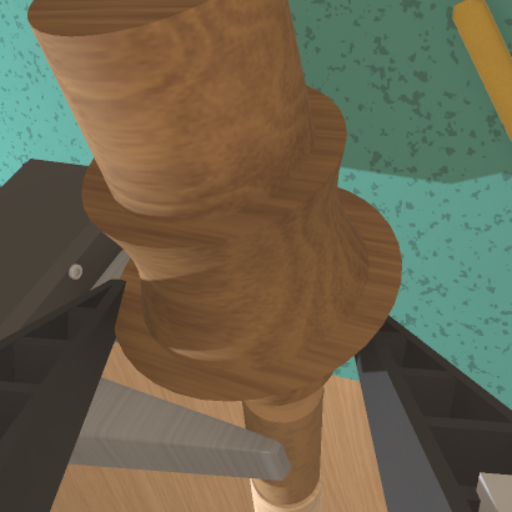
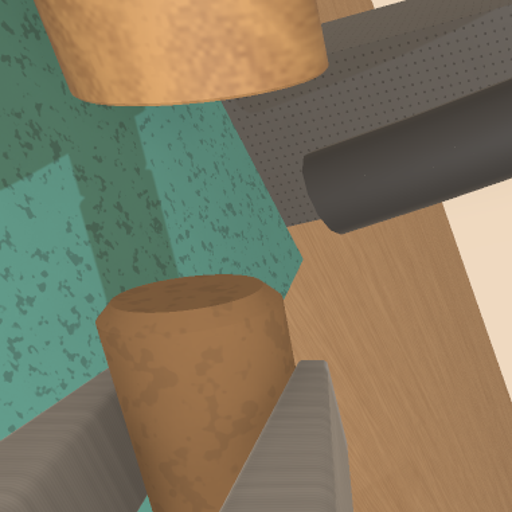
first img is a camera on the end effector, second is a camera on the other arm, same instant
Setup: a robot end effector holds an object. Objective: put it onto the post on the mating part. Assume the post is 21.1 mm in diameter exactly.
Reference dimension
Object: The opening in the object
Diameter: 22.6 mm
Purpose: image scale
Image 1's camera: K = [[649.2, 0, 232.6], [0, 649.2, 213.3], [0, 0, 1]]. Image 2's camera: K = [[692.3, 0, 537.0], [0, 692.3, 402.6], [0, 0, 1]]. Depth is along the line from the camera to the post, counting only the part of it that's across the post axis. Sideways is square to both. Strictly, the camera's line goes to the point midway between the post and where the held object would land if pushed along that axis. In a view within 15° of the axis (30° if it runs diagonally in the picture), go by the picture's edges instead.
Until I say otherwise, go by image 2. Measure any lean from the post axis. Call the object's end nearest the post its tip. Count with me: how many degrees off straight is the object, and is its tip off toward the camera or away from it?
10 degrees, away from the camera.
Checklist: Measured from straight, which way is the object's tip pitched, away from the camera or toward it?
The tip is pitched 10° away from the camera.
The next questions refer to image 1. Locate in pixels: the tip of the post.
[281, 379]
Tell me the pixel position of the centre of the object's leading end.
[278, 352]
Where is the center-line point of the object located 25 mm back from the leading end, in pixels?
[251, 273]
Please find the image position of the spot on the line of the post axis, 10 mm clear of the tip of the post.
[280, 357]
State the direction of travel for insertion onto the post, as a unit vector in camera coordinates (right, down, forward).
[0.08, 0.69, 0.72]
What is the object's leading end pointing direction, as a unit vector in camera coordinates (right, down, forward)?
[0.25, 0.74, 0.63]
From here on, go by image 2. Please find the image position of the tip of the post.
[189, 291]
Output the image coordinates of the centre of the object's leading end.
[206, 77]
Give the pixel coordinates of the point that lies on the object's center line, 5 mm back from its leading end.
[191, 26]
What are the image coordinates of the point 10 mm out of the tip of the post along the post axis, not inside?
[169, 207]
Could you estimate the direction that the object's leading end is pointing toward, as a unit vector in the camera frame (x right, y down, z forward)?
[0.03, 0.81, 0.59]
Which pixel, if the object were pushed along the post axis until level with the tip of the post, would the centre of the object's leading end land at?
[248, 284]
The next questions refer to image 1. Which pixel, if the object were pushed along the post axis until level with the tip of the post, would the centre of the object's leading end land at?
[281, 404]
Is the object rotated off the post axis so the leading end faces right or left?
Right
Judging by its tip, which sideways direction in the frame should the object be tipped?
Left
